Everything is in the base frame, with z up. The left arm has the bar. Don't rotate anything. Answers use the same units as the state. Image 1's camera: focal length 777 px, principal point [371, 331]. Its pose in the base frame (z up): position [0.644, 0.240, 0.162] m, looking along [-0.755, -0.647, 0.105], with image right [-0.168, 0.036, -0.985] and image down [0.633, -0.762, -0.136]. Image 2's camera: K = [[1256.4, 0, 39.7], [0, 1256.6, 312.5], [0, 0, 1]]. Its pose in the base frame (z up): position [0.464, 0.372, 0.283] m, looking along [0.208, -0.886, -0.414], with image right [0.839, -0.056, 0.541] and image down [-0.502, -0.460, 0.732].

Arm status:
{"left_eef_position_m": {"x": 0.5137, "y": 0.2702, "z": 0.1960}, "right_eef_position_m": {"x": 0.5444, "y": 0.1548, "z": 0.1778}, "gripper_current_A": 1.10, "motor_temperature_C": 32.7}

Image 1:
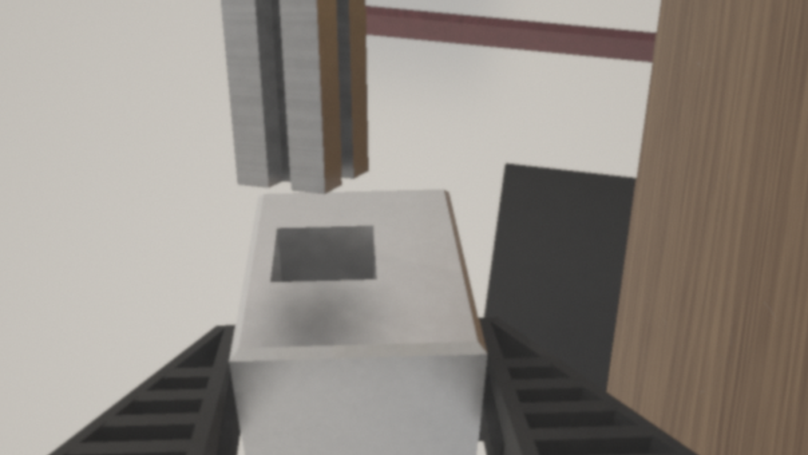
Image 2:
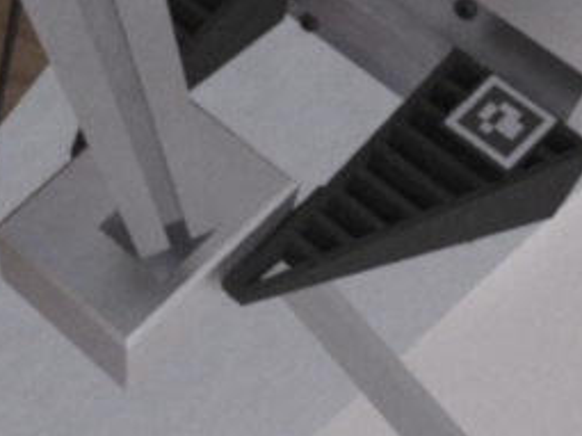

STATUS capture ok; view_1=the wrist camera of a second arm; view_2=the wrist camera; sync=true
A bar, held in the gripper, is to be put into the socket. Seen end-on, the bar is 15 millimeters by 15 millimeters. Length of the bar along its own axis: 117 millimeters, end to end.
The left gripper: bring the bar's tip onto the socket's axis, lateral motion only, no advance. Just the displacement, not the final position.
{"x": 0.0010, "y": 0.0002, "z": -0.0027}
